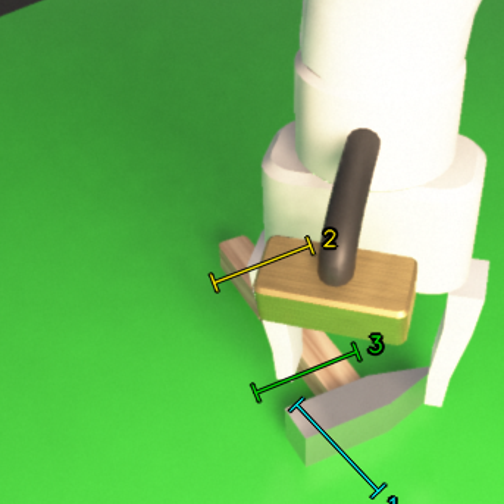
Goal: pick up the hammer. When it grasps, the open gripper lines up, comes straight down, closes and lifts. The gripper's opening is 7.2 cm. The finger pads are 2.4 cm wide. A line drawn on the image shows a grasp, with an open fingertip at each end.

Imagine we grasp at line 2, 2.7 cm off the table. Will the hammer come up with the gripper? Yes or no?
No
